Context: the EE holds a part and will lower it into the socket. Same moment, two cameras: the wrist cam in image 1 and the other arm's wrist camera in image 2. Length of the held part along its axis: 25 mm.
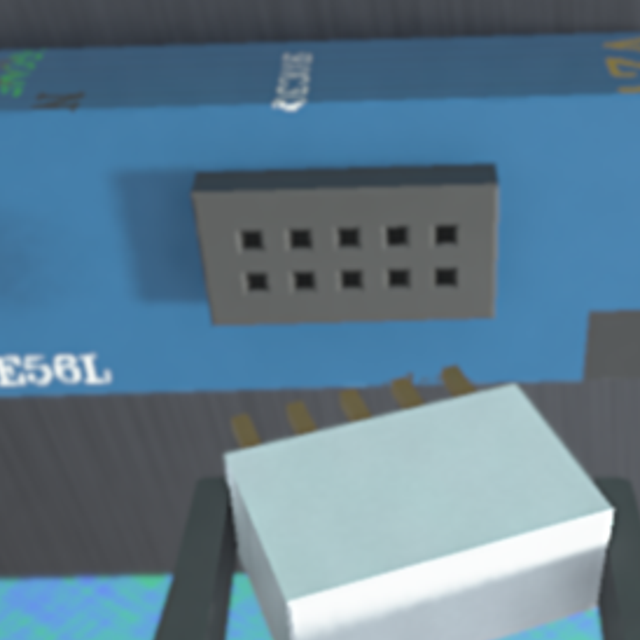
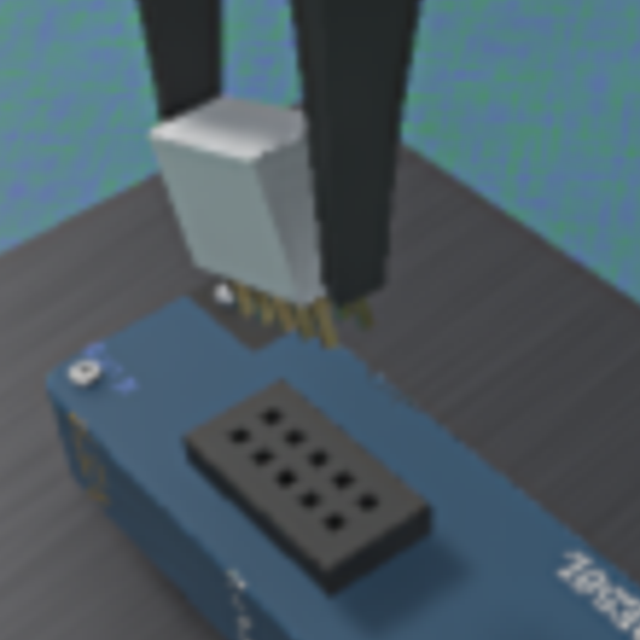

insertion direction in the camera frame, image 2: [0.08, 0.74, 0.67]
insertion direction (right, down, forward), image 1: [-0.01, -0.65, 0.76]
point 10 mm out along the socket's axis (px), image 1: (346, 312)
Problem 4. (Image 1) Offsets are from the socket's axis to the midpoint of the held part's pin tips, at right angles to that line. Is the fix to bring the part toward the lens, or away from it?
Toward the lens, 3.7 mm.
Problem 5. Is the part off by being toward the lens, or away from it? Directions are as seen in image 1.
Away from the lens, 3.7 mm.
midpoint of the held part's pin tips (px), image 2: (305, 319)
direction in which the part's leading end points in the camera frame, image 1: [-0.37, -0.60, 0.71]
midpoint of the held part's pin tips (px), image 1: (348, 418)
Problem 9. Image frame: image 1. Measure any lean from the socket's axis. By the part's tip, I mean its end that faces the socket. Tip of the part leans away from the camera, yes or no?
Yes
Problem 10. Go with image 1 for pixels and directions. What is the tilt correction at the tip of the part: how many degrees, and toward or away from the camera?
2° toward the camera
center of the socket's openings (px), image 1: (349, 260)
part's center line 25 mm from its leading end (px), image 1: (454, 605)
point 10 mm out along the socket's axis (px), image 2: (293, 410)
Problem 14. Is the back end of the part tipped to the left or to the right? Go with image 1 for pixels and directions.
right
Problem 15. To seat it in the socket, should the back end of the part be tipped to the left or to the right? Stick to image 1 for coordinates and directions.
left
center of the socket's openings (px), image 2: (302, 467)
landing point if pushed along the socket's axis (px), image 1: (353, 290)
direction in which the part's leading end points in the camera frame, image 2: [0.29, 0.87, 0.40]
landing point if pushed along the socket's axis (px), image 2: (324, 452)
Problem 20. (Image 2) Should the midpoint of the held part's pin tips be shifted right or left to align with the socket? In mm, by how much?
left, 3.0 mm
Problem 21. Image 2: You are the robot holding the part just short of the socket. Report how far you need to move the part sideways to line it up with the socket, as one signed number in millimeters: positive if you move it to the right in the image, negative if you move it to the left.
-3.0 mm
